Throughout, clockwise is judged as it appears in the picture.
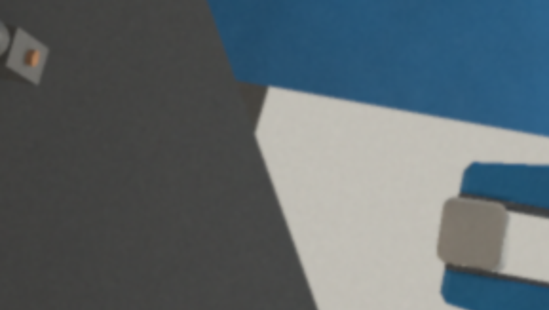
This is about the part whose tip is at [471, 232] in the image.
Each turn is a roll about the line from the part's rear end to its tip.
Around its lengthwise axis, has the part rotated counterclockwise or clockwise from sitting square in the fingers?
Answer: Counterclockwise

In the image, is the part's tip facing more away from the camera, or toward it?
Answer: Toward
